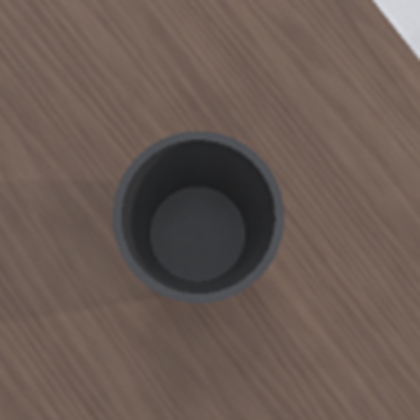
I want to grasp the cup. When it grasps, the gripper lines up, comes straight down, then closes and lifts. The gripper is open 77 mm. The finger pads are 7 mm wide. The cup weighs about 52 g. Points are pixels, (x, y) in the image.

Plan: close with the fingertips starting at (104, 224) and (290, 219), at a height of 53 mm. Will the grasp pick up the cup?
Yes.
